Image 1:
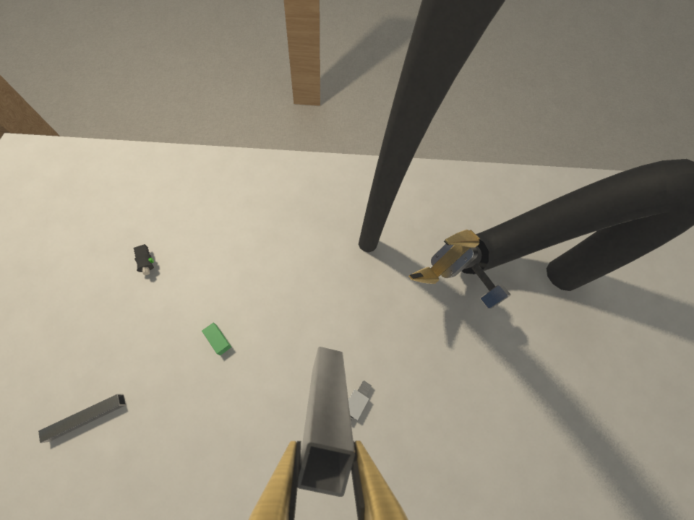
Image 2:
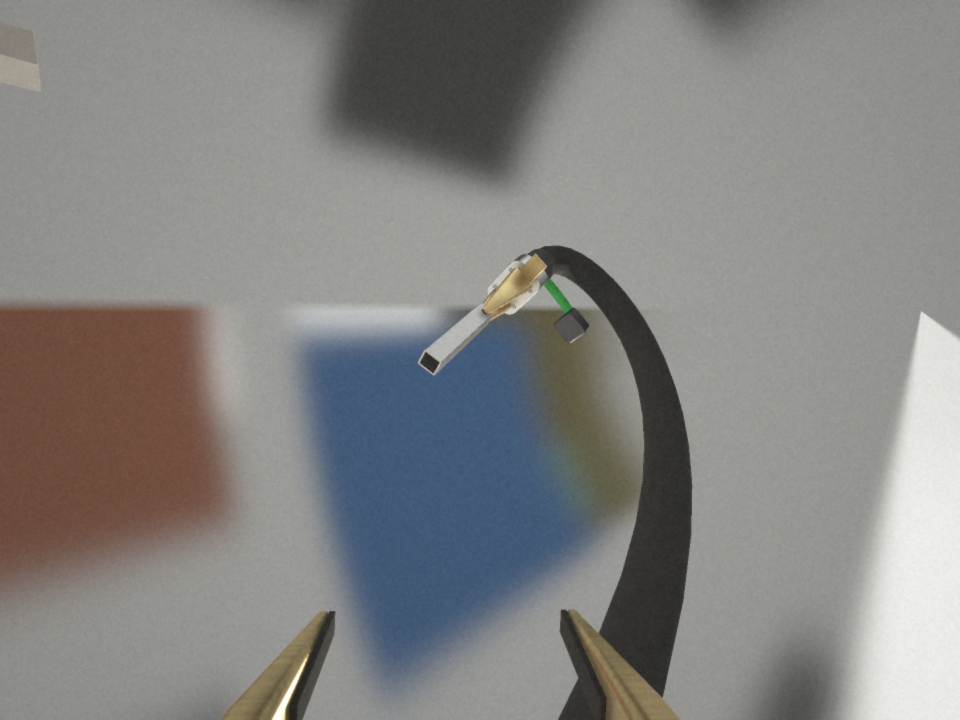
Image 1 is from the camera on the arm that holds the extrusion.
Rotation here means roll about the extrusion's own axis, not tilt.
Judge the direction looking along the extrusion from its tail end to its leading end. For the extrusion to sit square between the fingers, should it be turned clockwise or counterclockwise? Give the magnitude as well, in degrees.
counterclockwise, 12 degrees

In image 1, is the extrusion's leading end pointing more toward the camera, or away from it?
away

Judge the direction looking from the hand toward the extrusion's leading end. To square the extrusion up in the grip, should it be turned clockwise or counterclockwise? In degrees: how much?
counterclockwise, 12 degrees
